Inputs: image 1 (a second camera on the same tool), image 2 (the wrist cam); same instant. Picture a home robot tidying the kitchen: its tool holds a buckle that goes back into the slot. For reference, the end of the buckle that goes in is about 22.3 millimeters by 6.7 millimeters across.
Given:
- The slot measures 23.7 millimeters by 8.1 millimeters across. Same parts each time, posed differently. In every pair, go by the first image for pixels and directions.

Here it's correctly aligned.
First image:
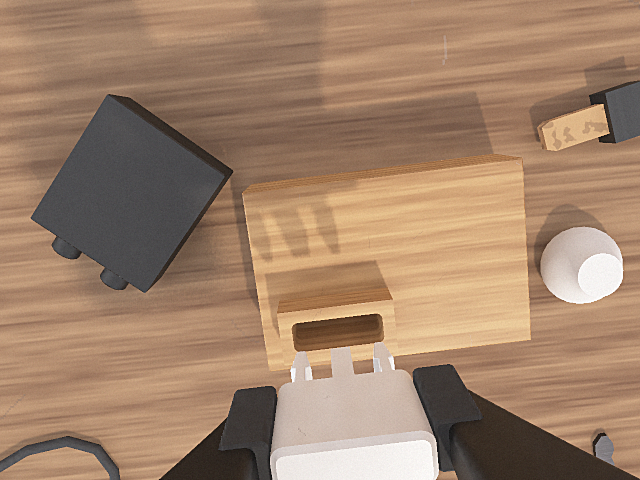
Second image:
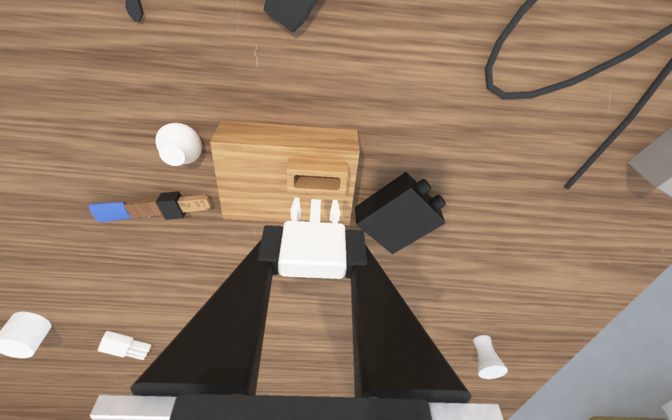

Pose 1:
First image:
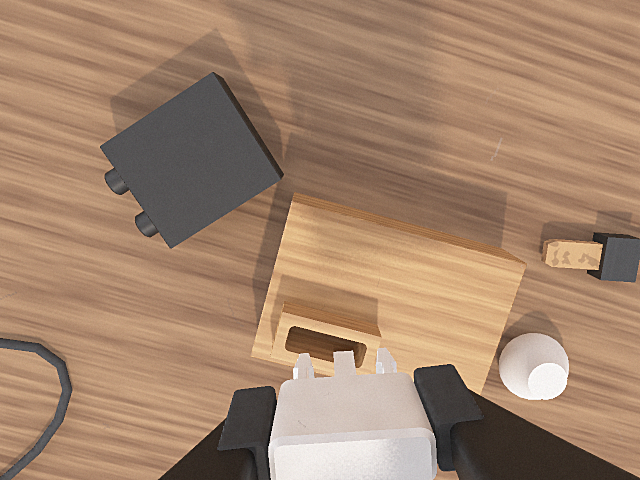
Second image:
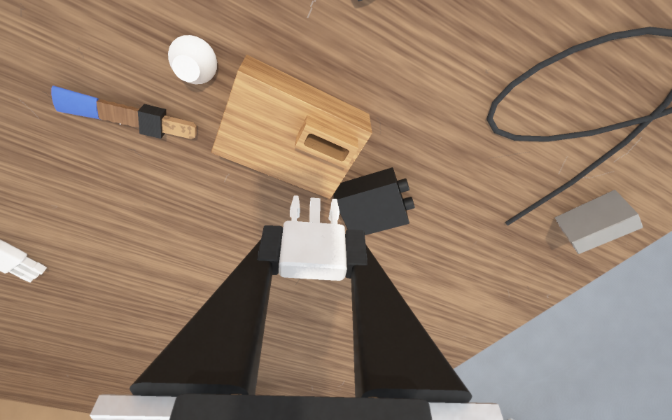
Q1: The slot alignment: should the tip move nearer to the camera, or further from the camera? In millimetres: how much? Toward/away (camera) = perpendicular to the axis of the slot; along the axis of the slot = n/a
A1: further, 9.5 mm
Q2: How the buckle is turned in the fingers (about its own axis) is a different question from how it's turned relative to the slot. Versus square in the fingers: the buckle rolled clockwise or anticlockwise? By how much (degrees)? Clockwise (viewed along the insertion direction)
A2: clockwise, 2.8°
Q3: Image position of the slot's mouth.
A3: x=325, y=347

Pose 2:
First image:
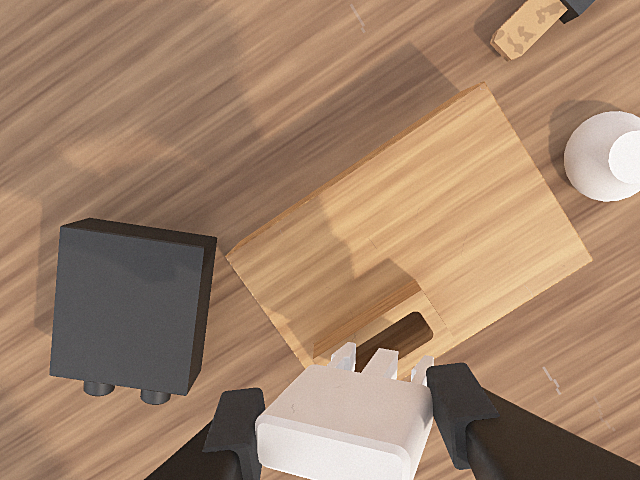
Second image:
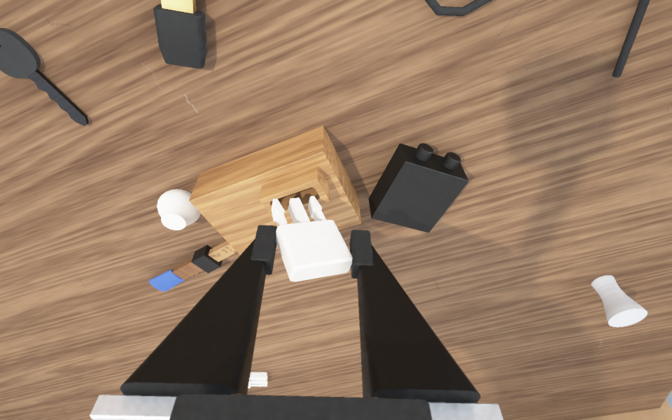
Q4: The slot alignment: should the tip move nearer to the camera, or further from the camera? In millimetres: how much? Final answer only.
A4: nearer, 1.8 mm
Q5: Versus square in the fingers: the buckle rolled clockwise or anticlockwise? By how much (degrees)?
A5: clockwise, 9.6°
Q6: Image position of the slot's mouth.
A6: x=383, y=349

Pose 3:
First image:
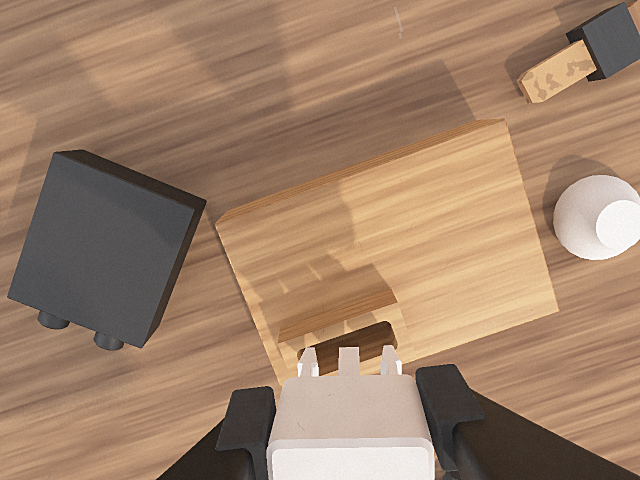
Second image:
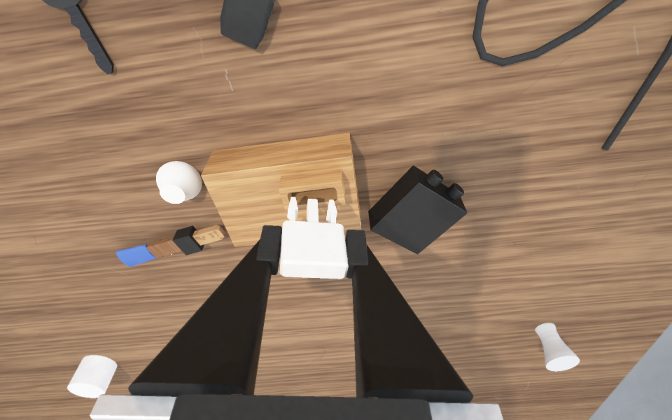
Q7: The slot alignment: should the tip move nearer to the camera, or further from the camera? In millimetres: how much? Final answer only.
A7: nearer, 0.1 mm
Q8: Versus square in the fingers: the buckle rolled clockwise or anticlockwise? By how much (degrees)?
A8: clockwise, 4.2°
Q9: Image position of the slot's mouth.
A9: x=347, y=350
